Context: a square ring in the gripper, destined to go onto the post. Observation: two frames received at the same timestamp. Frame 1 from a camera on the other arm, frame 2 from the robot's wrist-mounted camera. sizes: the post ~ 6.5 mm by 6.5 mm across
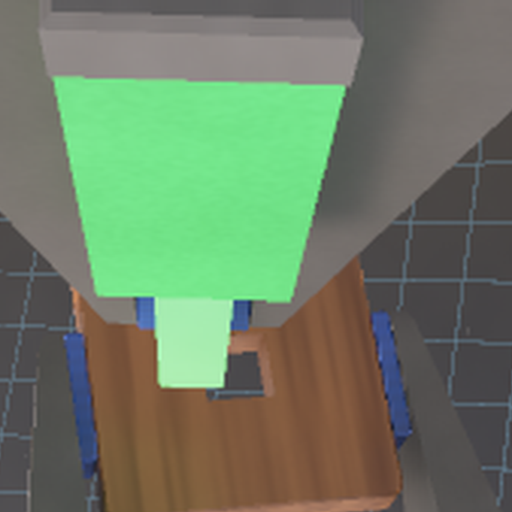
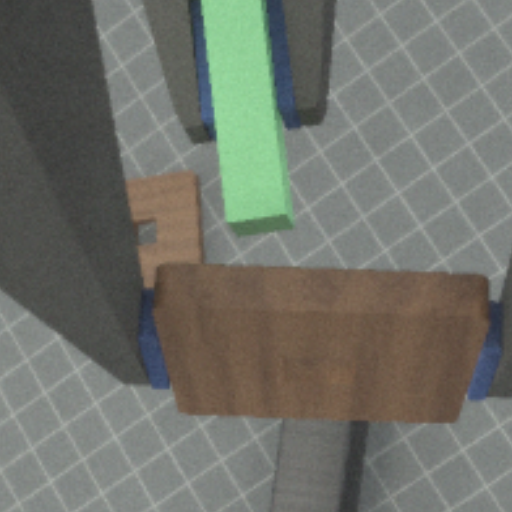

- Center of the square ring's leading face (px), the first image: (236, 366)
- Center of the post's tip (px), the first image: (192, 356)
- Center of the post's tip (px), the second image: (261, 225)
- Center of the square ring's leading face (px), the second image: (320, 330)
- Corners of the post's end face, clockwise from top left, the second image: (226, 222), (286, 213), (295, 228), (238, 237)
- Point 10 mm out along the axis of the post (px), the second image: (272, 315)
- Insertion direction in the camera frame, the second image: [-0.12, -0.99, 0.12]
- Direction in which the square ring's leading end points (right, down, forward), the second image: [0.03, -0.95, 0.31]
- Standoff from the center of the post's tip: 12 mm
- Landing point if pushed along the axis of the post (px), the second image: (307, 223)
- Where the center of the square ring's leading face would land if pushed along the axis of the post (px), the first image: (239, 342)

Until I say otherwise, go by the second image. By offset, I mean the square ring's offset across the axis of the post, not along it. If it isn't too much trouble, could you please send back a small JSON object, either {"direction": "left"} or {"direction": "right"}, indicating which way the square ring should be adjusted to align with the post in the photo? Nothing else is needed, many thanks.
{"direction": "left"}

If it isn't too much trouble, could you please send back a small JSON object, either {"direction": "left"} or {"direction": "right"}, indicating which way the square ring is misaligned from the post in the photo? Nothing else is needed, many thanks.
{"direction": "right"}

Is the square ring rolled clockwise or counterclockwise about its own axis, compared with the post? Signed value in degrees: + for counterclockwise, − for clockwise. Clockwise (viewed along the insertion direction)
-8.7

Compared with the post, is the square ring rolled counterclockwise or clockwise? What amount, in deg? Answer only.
8.7° clockwise

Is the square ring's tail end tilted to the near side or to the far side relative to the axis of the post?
Near side

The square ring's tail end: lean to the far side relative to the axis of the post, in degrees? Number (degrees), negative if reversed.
-11.1

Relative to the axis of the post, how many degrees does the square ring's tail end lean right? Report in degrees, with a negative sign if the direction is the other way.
-8.5

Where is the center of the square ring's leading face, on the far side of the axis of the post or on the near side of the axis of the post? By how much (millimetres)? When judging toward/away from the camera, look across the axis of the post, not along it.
1 mm to the far side

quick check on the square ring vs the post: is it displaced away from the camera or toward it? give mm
away from the camera, 1 mm
